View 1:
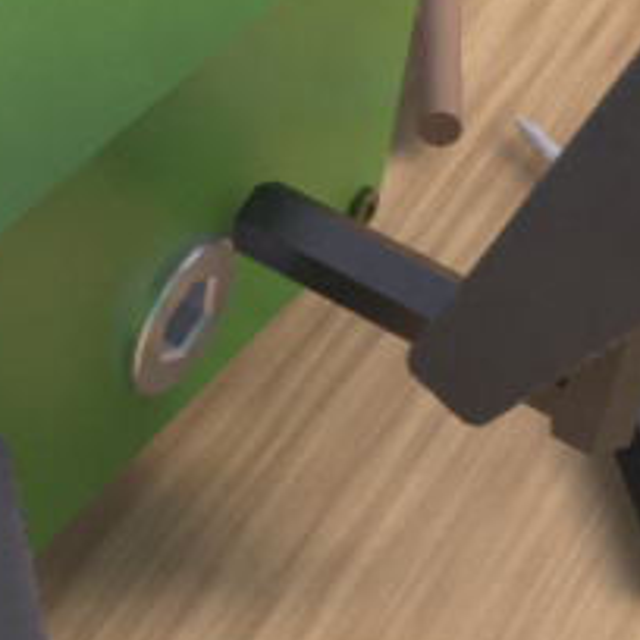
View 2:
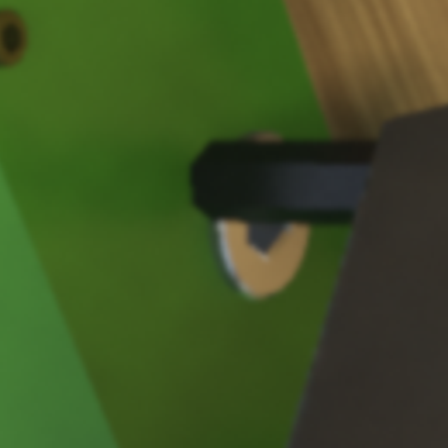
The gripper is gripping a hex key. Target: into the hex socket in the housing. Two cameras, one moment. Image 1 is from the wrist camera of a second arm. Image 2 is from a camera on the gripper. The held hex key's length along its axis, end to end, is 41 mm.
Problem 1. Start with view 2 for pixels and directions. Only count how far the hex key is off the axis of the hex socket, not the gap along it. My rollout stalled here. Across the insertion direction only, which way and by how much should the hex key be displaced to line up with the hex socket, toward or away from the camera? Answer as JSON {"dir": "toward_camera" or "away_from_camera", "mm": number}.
{"dir": "away_from_camera", "mm": 11}

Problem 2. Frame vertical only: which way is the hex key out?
Toward the top
